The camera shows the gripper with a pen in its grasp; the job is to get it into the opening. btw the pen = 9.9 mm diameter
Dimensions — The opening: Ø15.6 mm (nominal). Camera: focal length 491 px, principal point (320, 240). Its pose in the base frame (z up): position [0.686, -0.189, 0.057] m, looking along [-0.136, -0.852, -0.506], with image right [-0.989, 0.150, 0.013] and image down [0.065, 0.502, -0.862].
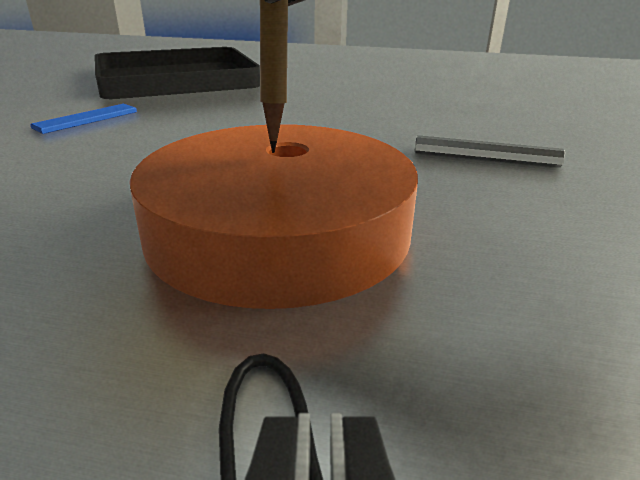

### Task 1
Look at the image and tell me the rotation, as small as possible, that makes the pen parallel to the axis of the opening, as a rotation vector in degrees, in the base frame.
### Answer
[-9, 3, 0]

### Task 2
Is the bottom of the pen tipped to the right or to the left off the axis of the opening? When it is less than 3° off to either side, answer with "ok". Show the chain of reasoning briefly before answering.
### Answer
Bottom at (273, 152)
50 mm back along its center line: (273, 10)
If it were straight, that would be at (268, 10)
The difference has a component of 5.6 px to the right
At about 2.92 px/mm, that's 5.6 / 2.92 = 1.9 mm
Its rear end leans asin(1.9 / 50) = 2° that way, so its bottom points to the left
Answer: ok

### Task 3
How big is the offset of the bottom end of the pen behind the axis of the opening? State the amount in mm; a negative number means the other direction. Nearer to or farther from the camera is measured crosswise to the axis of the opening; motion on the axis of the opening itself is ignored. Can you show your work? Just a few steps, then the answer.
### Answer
Bottom at (273, 152), opening at (287, 149)
Gap along the axis ≈ 3.2 mm
Pushed straight in, it lands at (273, 160)
Its miss has a component of 10.9 px toward the viewer
Scale that way ≈ 0.89 px/mm
Offset = 10.9 / 0.89 = 12.2 mm
Answer: -12.2

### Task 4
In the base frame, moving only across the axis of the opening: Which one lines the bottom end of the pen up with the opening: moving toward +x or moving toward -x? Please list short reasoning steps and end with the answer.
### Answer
Move to the right ≈ 5.7 mm, along [-1.00, 0.07, 0.00]
Move away from the viewer ≈ 12.2 mm, along [-0.07, -1.00, 0.00]
x: 5.7 × -1.0 + 12.2 × -0.07 = -6.6 mm
Answer: -x

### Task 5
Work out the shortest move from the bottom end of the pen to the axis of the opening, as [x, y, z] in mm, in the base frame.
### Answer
[-6.6, -11.8, 0.0]

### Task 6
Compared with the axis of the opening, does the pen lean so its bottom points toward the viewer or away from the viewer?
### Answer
toward

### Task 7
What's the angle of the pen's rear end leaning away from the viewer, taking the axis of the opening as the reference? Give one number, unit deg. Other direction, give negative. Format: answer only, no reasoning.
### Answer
9

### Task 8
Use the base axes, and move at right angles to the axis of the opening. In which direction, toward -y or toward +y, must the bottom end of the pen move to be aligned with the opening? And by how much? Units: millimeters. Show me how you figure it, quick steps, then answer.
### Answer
Move to the right ≈ 5.7 mm, along [-1.00, 0.07, 0.00]
Move away from the viewer ≈ 12.2 mm, along [-0.07, -1.00, 0.00]
y: 5.7 × 0.07 + 12.2 × -1.0 = -11.8 mm
Answer: -y, 11.8 mm
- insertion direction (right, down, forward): [-0.01, 0.86, 0.51]
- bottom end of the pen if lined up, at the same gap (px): (287, 141)
